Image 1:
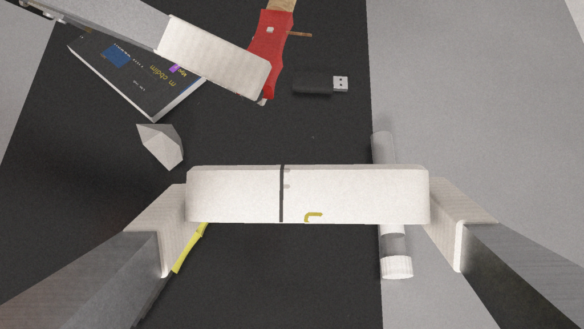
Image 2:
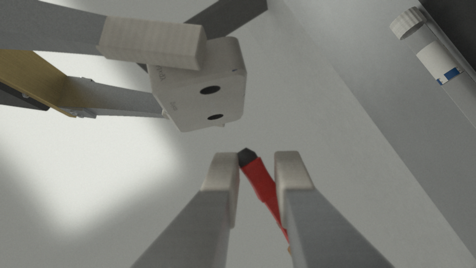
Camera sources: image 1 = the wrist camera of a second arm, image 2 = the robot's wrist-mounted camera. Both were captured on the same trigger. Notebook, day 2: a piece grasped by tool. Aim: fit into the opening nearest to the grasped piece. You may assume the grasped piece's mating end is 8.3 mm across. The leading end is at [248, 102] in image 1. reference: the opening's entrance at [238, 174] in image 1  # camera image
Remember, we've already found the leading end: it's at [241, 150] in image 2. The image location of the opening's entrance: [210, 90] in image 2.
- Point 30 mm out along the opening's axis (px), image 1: [241, 89]
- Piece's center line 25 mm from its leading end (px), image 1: [266, 50]
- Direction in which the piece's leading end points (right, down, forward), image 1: [-0.22, 0.87, -0.43]
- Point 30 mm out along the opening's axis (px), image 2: [226, 160]
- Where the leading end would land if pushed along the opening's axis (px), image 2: [226, 87]
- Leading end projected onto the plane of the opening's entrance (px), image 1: [246, 176]
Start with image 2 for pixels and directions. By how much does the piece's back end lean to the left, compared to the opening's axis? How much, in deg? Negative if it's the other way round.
-18
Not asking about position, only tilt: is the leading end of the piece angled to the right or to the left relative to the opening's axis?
Left
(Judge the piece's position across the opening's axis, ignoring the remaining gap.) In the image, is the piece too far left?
No
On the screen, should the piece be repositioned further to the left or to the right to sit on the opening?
It should be repositioned further to the left.
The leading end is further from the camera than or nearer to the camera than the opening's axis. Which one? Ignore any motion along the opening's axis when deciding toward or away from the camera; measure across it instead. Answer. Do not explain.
Further
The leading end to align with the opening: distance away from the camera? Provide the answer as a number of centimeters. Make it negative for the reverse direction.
-0.16
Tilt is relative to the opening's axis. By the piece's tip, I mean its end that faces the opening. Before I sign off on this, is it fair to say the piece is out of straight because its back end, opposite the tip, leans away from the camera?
Yes
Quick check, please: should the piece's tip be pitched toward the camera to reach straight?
No
